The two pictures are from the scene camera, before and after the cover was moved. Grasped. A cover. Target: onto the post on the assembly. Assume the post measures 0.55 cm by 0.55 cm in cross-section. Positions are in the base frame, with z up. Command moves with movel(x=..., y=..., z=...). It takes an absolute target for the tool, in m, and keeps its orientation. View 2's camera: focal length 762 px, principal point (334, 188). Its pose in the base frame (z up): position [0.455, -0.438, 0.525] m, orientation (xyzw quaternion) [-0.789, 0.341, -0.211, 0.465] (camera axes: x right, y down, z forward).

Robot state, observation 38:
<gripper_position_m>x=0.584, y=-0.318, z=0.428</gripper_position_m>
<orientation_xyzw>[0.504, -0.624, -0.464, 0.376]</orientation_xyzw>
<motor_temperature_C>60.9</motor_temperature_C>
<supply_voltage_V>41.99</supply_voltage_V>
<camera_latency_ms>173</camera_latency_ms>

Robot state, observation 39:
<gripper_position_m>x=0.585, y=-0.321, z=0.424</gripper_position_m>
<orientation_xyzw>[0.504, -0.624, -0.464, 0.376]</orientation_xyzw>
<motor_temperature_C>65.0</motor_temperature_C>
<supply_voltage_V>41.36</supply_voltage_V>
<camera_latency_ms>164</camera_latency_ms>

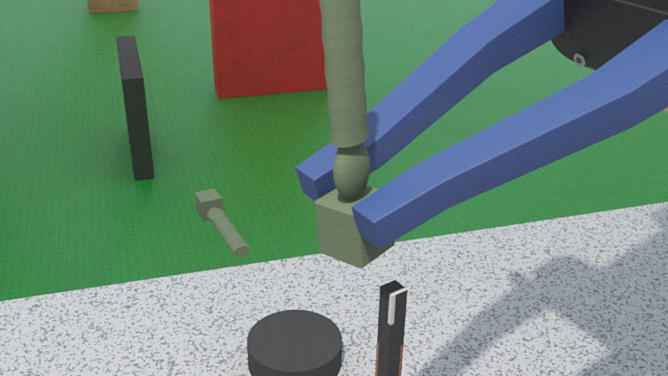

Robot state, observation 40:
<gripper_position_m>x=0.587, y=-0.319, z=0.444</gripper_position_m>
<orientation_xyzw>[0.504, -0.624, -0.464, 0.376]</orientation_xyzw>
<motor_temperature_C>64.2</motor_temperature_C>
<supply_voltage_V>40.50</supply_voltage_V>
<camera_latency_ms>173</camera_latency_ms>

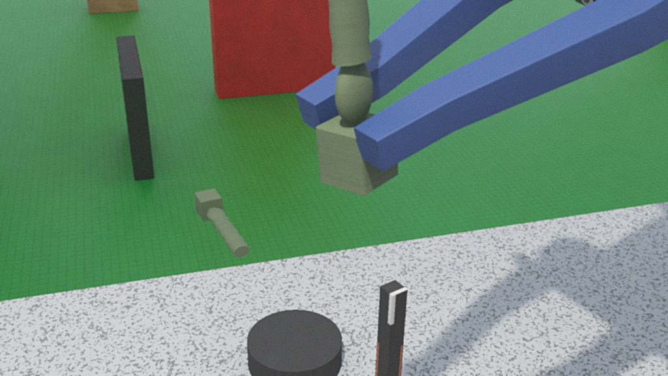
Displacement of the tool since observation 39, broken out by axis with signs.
x=0.002, y=0.002, z=0.020
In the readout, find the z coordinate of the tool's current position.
0.444 m
